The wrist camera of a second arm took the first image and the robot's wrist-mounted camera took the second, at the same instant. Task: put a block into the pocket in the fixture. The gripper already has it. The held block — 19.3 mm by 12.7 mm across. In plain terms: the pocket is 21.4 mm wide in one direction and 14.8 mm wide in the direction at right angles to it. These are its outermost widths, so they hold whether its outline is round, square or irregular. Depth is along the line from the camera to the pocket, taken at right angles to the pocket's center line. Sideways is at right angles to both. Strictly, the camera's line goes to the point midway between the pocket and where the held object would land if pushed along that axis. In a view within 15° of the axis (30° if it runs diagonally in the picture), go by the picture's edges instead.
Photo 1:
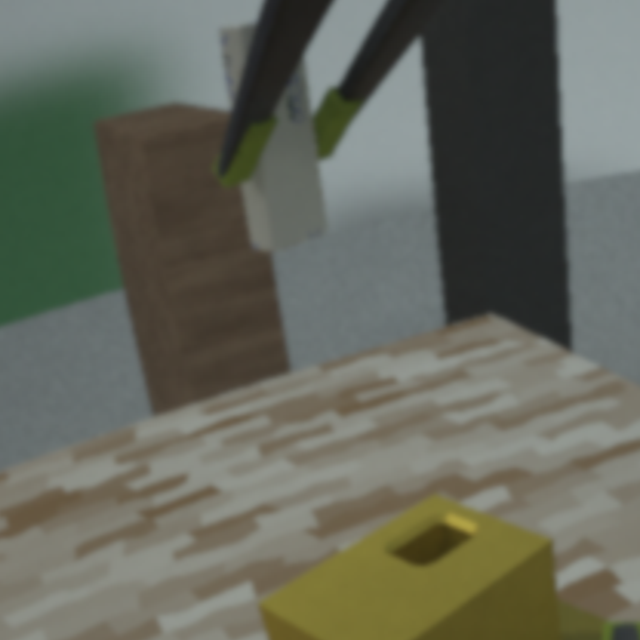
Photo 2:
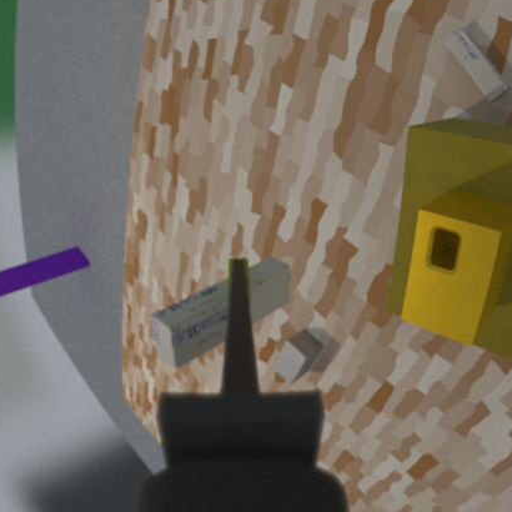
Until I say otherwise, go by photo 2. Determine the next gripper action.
Move the block 32.6 mm down in the image and 29.9 mm closer to the camera. Then slide it straight in.
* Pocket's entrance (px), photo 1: [432, 538]
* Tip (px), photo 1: [290, 240]
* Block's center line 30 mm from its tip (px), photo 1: [274, 135]
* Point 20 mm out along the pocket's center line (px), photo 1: [422, 476]
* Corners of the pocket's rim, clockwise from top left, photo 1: [387, 548], [440, 514], [476, 529], [423, 564]
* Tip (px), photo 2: [279, 279]
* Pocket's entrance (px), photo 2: [443, 250]
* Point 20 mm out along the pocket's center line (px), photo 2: [429, 263]
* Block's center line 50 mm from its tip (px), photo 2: [188, 329]
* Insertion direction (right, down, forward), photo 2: [0.72, -0.24, 0.65]
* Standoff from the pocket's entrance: 81.6 mm
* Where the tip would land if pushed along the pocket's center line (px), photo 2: [372, 228]
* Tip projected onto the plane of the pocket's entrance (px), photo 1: [334, 495]
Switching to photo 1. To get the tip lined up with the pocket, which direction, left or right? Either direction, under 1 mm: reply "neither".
Right
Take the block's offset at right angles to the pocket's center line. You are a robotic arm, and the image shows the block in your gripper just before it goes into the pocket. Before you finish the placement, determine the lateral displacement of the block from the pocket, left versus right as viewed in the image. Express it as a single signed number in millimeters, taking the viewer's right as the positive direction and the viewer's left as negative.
-26.5 mm
